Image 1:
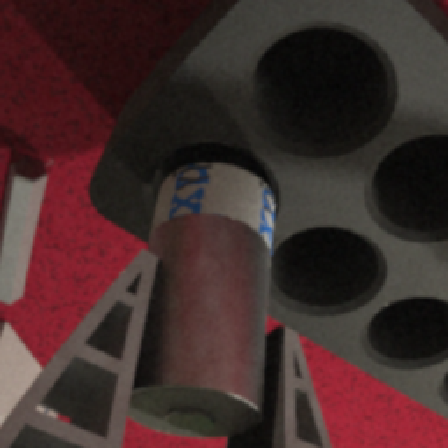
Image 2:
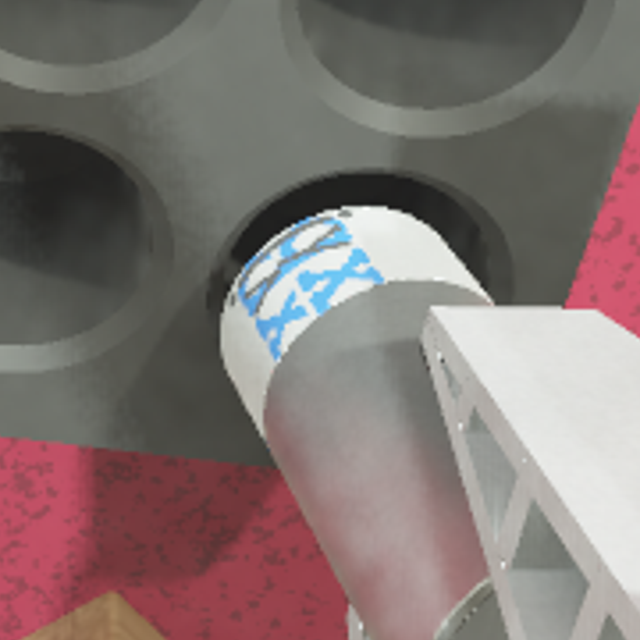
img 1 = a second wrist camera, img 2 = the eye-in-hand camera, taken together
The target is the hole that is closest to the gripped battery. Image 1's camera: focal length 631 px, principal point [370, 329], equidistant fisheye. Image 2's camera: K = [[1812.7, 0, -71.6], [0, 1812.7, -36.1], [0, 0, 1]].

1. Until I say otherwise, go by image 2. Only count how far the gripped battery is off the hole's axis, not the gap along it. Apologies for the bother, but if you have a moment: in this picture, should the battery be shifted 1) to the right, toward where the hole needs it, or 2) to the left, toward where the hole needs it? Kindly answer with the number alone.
1
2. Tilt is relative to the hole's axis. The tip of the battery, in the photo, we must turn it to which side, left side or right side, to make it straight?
right
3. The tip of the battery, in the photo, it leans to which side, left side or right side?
left
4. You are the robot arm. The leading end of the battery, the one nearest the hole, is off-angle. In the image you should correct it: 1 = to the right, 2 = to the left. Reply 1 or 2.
1
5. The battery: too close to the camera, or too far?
Too close
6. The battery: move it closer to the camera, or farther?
Farther
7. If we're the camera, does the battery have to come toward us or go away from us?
away from us
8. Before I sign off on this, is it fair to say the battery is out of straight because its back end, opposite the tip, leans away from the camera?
No
